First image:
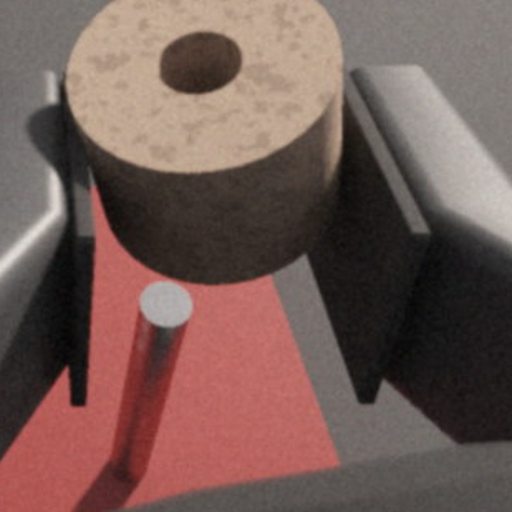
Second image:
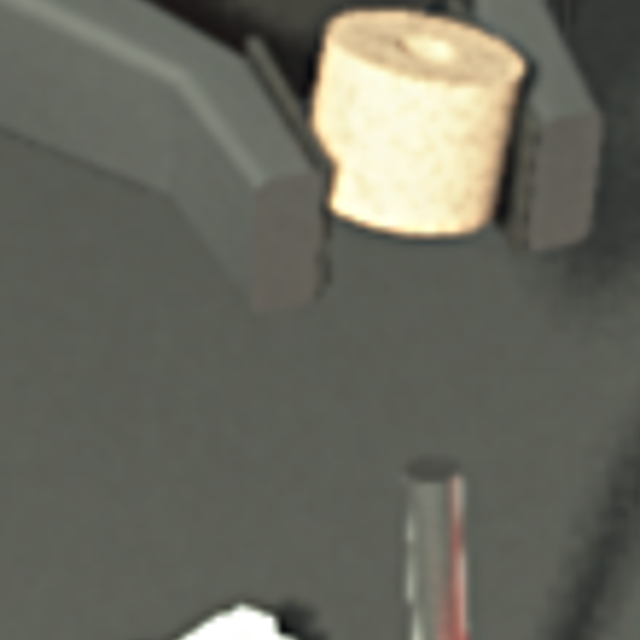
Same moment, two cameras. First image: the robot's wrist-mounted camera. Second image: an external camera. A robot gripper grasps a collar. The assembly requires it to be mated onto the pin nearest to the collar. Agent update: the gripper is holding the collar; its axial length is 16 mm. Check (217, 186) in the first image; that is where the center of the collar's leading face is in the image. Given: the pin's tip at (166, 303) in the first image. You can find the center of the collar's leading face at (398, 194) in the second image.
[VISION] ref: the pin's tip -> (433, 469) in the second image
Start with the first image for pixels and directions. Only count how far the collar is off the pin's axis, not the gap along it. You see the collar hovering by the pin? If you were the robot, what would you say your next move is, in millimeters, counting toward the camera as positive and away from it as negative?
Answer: -5.0 mm

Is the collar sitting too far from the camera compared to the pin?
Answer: No

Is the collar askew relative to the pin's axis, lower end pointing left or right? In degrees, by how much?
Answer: 13 degrees right
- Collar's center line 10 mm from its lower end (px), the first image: (206, 114)
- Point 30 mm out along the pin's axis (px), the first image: (204, 141)
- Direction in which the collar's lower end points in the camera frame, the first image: [0.25, 0.58, 0.78]
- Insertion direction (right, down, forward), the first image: [0.02, 0.59, 0.81]
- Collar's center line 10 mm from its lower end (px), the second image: (415, 105)
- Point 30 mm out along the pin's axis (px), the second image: (421, 218)
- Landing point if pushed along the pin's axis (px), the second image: (410, 448)
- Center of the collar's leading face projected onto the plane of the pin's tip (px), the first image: (174, 345)

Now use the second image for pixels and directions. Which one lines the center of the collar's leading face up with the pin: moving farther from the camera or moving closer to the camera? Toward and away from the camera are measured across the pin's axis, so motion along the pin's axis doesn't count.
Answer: Closer

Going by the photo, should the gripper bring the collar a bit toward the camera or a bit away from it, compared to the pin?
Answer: A bit toward the camera, 4.9 mm.
